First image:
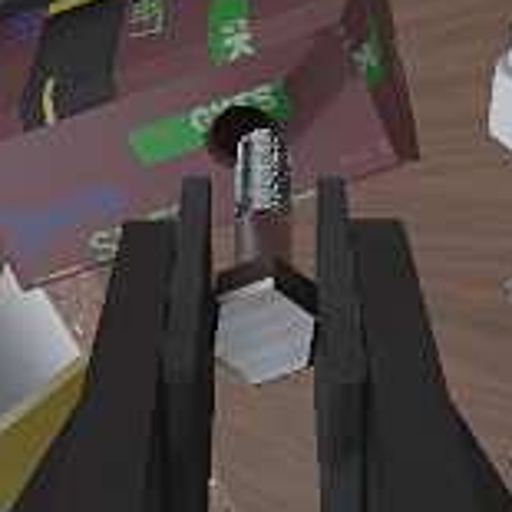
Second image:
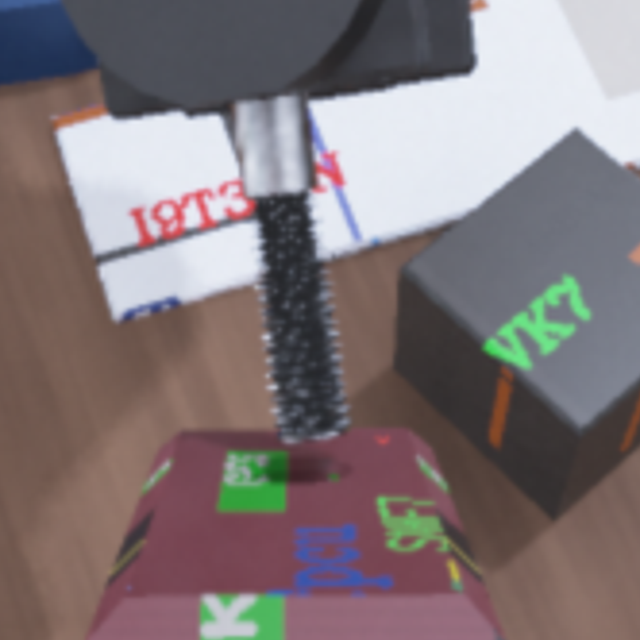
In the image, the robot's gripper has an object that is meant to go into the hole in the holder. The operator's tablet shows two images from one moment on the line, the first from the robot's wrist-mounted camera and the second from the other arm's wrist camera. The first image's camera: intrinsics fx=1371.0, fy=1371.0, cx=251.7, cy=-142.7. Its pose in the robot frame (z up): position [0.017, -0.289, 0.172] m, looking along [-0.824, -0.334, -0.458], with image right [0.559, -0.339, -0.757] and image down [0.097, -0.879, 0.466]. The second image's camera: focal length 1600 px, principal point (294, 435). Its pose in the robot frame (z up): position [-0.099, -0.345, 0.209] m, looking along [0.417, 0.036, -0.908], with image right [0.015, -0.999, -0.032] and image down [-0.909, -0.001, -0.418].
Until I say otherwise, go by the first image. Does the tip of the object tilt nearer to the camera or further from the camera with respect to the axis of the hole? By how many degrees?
8° further
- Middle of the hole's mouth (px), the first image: (242, 136)
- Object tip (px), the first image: (263, 153)
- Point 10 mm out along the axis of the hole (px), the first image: (241, 216)
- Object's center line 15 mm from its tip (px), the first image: (263, 255)
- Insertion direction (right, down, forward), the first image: [0.00, -0.36, 0.93]
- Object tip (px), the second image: (313, 435)
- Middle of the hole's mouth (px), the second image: (294, 469)
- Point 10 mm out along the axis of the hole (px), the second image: (292, 271)
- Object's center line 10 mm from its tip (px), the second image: (287, 239)
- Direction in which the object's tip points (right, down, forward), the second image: [0.13, 0.98, 0.16]
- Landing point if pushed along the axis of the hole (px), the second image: (313, 464)
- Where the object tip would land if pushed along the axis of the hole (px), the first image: (263, 141)
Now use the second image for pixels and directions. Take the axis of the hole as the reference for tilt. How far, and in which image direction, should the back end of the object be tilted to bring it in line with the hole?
7° to the right
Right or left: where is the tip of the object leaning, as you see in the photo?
right
